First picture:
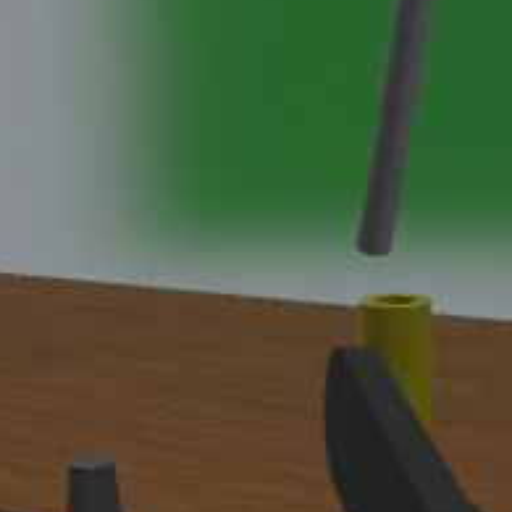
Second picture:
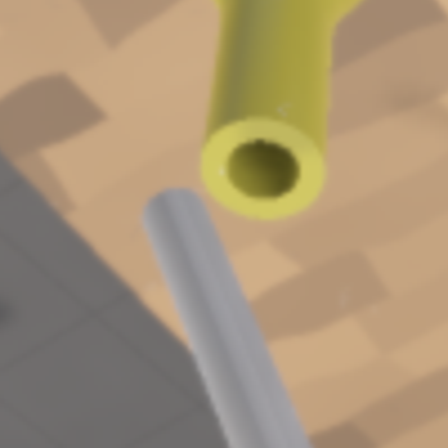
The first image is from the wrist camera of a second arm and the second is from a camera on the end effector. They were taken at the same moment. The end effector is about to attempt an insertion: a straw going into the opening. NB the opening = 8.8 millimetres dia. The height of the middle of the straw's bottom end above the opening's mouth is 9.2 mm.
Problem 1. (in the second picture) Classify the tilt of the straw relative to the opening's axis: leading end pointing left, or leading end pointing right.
left
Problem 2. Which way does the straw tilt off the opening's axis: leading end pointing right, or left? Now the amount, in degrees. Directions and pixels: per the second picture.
left, 18°
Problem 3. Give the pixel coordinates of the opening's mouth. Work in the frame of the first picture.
(394, 300)
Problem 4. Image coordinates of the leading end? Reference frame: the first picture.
(373, 248)
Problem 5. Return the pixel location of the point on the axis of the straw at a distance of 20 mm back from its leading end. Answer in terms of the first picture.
(388, 159)
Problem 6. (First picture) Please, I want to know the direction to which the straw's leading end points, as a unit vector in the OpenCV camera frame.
[-0.09, 0.91, 0.41]
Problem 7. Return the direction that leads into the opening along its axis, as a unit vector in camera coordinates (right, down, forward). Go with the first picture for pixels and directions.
[0.03, 0.99, 0.12]
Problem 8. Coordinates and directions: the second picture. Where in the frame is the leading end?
(174, 214)
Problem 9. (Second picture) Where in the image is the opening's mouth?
(262, 170)
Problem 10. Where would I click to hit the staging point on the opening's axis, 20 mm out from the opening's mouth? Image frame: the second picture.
(252, 277)
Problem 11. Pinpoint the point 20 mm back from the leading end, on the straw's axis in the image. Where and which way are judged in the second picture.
(218, 322)
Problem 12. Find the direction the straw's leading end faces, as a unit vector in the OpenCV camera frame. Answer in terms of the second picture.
[-0.40, -0.65, 0.65]
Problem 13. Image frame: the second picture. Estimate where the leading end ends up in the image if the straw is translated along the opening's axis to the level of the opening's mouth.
(181, 166)
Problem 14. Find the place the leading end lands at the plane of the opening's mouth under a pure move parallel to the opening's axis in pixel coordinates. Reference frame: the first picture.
(373, 292)
